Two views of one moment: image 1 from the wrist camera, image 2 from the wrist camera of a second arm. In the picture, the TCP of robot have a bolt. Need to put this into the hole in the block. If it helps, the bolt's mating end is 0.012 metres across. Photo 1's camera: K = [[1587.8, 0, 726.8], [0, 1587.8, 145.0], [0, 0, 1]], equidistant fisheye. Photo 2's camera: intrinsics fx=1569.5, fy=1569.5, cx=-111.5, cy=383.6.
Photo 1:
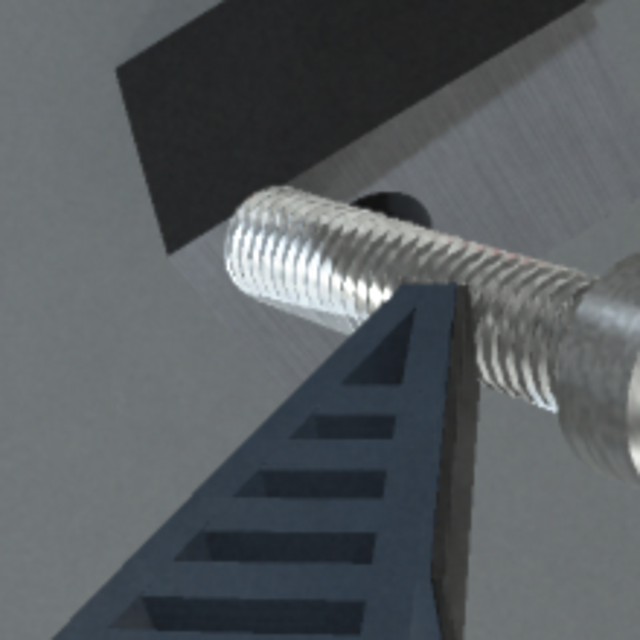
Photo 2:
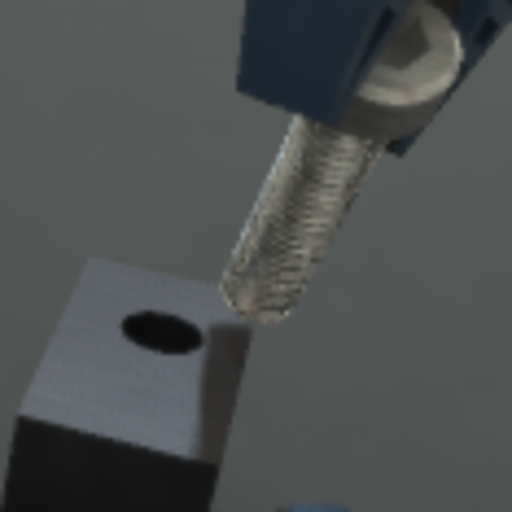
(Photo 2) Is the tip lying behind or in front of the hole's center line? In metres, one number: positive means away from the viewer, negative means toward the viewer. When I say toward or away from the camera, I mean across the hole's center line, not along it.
0.0084
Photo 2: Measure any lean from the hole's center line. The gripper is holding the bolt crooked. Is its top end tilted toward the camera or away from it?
toward
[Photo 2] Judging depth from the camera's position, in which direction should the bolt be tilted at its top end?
Away from the camera's position
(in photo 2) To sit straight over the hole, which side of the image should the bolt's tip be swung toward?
Right
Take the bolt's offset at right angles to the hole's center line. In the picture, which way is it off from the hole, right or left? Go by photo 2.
right
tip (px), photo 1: (269, 242)
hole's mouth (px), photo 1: (377, 239)
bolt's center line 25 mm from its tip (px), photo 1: (423, 294)
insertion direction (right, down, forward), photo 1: [-0.45, -0.55, 0.71]
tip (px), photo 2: (257, 292)
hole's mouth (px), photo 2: (162, 332)
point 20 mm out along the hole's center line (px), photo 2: (189, 215)
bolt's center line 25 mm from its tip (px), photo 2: (304, 201)
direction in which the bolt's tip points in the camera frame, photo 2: [-0.05, 0.46, 0.89]
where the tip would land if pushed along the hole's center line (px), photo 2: (248, 325)
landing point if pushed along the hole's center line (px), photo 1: (256, 208)
